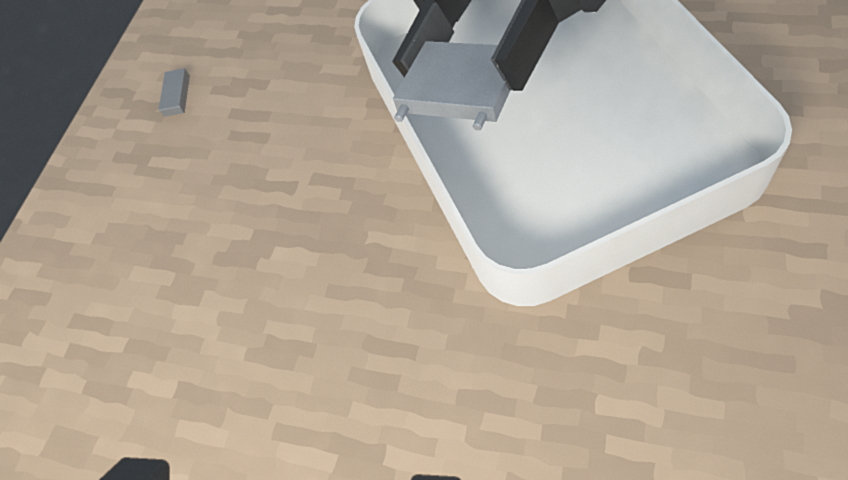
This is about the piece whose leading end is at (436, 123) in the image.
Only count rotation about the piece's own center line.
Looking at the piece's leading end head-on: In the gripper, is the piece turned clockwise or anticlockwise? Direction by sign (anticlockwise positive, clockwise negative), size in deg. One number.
-13
